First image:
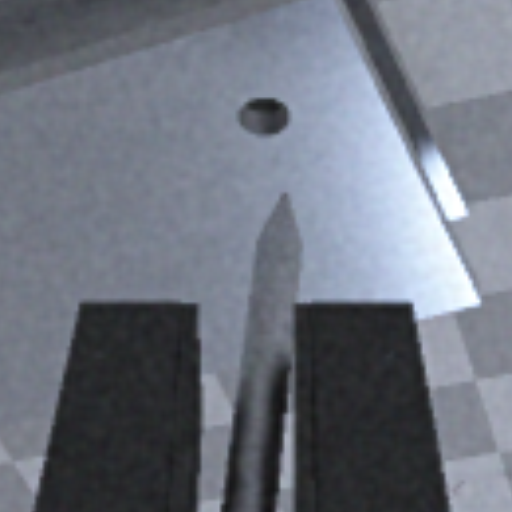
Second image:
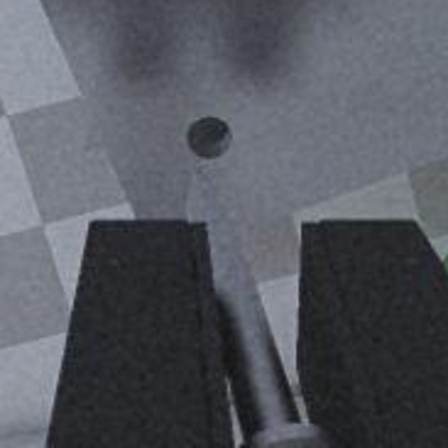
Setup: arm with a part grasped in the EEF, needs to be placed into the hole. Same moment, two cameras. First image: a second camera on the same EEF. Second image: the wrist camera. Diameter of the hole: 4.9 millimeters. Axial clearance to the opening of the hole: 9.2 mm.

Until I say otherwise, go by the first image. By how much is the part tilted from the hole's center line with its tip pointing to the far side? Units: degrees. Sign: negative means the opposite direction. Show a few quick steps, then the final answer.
If it were straight, the part would be seen about 46° from end-on
It's seen about 45° from end-on
Its rear end leans 46 - 45 = 1° to the near side, so its tip points to the far side
Final answer: 1
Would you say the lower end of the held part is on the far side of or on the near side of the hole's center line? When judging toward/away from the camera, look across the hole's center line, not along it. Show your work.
The first image: tip at (285, 194), hole at (264, 117)
The second image: tip at (197, 173), hole at (209, 137)
Let g be the gap along the axis, d the offset away from the first image's camera, and s the offset to the right in the first image
s ≈ 2.0 mm
In the first image it looks 6.9 mm out along the axis: 0.68 g + 0.73 d - 0.01 s = 6.9
In the second image it looks 3.1 mm out along the axis: 0.46 g - 0.88 d - 0.15 s = 3.1
Solving: g = 9.2 mm, d = 0.9 mm
Final answer: far side
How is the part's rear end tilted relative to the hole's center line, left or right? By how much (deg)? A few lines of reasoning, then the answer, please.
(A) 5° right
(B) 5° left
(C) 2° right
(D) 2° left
Tip at (285, 194)
30 mm back along its center line: (251, 488)
If it were straight, that would be at (287, 494)
The difference has a component of 35.9 px left
At about 13.7 px/mm, that's 35.9 / 13.7 = 2.6 mm
Its rear end leans asin(2.6 / 30) = 5° that way, so its tip points right
Final answer: B
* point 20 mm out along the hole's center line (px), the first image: (262, 281)
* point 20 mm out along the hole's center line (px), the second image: (227, 245)
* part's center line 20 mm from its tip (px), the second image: (236, 309)
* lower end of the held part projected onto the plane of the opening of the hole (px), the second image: (191, 130)
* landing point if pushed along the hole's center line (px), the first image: (284, 124)
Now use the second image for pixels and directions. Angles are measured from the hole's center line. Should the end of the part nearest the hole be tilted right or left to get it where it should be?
right
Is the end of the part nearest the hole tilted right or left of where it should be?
left
